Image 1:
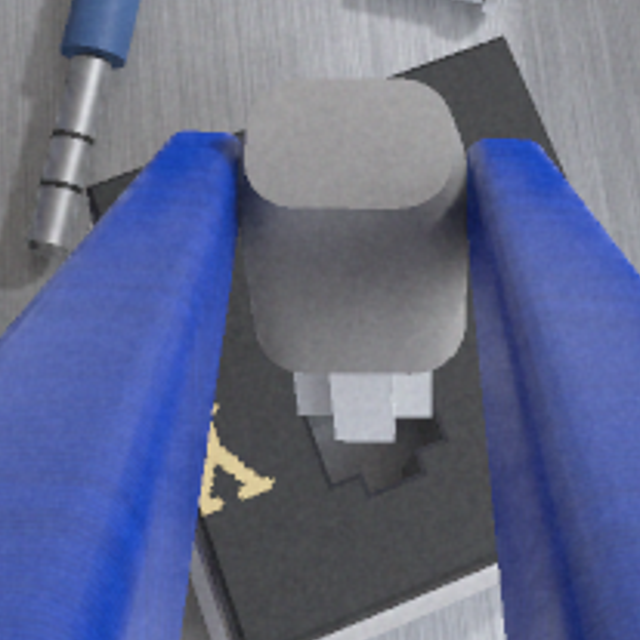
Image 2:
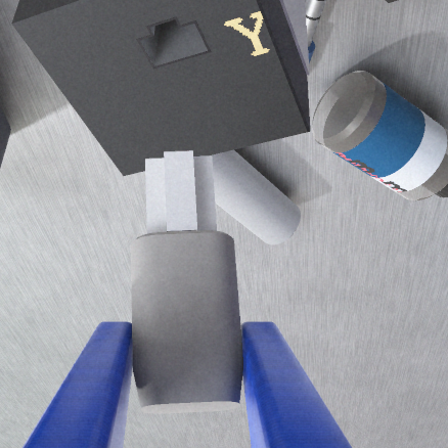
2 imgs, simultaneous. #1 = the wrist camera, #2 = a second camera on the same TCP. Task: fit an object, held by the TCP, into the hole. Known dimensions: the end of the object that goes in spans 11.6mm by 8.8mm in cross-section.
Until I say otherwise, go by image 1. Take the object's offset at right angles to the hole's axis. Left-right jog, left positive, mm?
-3.3 mm
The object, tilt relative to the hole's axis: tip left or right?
Right
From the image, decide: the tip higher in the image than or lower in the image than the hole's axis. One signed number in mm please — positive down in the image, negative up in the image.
0.9
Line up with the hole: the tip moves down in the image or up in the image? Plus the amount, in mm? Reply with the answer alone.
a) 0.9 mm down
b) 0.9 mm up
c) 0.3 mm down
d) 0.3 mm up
b
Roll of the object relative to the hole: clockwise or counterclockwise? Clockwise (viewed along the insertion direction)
Clockwise
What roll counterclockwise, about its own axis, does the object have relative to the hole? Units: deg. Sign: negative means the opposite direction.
-23
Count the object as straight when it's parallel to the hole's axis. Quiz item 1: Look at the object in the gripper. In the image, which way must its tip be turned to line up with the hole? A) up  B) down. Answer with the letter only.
A
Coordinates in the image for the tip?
(366, 381)
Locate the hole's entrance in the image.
(374, 426)
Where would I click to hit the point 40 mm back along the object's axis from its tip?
(349, 157)
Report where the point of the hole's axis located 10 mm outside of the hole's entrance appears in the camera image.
(382, 411)
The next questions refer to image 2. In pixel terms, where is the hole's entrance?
(173, 45)
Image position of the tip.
(178, 165)
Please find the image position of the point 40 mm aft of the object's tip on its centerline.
(189, 393)
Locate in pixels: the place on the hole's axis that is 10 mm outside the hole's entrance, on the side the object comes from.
(170, 78)
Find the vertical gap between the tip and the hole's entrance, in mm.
33.8 mm
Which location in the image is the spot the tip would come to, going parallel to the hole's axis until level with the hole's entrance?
(189, 42)
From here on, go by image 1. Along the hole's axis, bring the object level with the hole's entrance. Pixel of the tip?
(342, 435)
